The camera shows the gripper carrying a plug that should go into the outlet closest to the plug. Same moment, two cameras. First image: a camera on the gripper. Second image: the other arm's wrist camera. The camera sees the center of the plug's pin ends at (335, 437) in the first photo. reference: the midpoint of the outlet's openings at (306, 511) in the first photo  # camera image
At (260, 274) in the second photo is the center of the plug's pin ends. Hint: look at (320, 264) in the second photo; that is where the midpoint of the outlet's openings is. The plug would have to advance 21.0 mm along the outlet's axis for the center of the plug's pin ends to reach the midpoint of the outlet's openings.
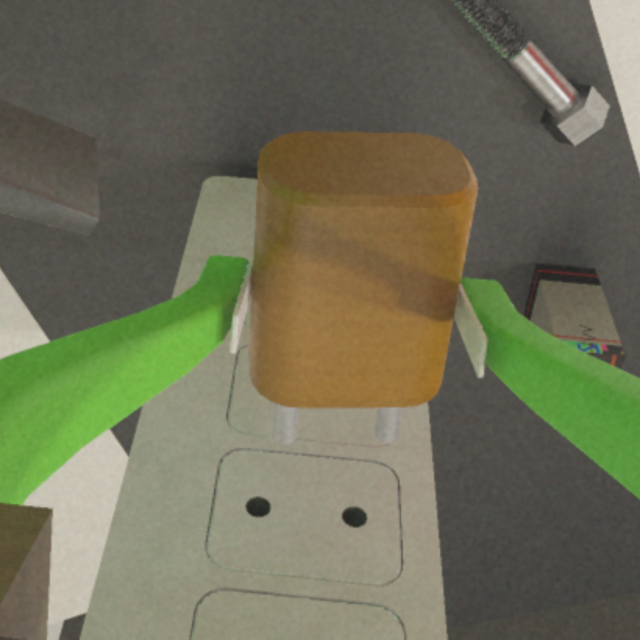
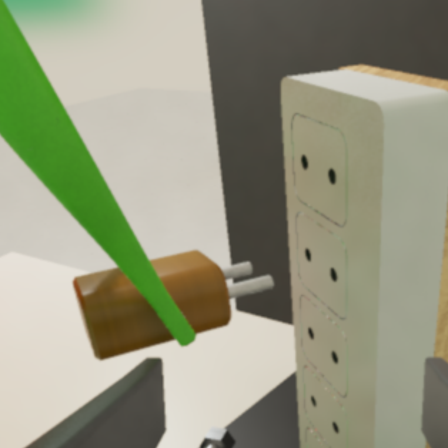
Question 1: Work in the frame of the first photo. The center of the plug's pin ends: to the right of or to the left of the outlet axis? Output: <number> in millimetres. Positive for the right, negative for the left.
3.9

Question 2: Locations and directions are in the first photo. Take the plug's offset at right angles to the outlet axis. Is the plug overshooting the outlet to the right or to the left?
right

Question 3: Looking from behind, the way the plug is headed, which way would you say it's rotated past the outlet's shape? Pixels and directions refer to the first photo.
Counterclockwise.

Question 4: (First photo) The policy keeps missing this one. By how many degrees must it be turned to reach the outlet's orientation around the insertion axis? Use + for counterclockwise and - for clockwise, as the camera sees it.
-8°

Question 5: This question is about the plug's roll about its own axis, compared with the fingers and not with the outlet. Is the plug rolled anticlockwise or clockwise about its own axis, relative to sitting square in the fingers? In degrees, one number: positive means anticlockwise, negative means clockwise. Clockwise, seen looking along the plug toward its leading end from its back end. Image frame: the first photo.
8
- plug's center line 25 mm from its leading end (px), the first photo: (347, 333)
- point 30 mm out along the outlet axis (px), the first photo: (317, 399)
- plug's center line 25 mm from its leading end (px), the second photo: (190, 291)
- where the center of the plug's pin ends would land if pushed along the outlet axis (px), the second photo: (315, 260)
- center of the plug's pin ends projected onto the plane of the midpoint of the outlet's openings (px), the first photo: (325, 513)
